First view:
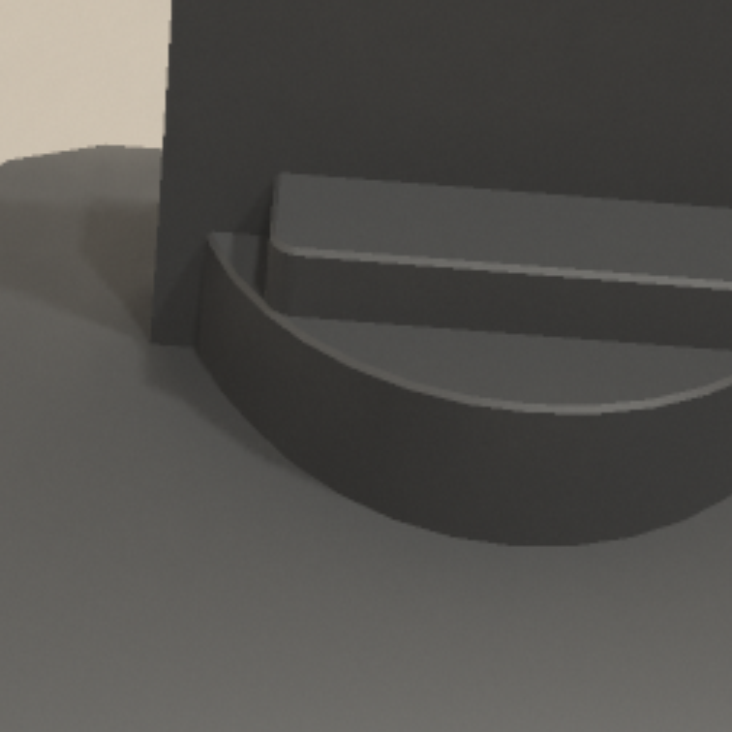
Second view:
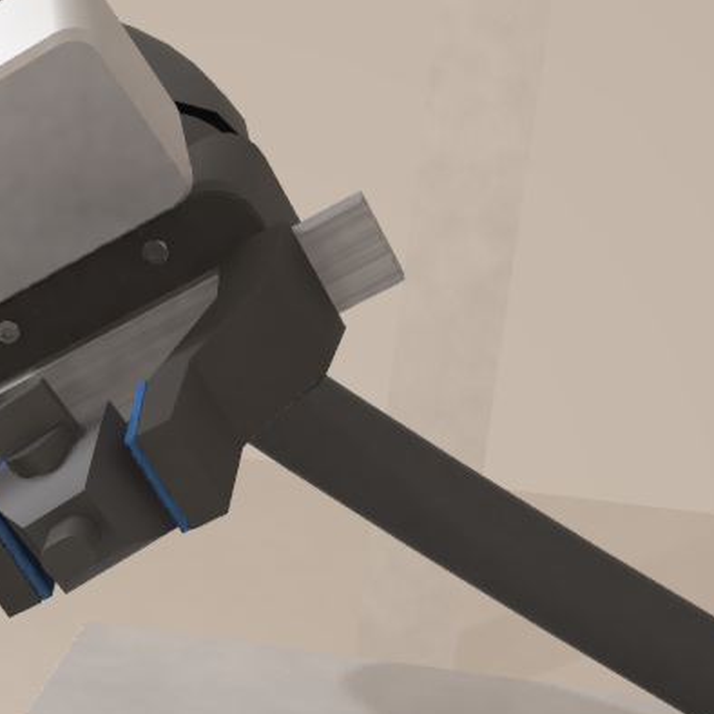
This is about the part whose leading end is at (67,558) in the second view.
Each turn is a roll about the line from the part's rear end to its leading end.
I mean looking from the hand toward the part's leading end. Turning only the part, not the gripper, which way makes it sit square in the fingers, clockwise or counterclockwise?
Counterclockwise

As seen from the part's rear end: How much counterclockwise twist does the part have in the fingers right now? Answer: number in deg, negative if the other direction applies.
-5

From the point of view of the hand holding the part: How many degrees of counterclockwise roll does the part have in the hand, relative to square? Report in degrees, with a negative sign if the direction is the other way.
-5

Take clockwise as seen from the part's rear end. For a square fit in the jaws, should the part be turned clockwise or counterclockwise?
Counterclockwise
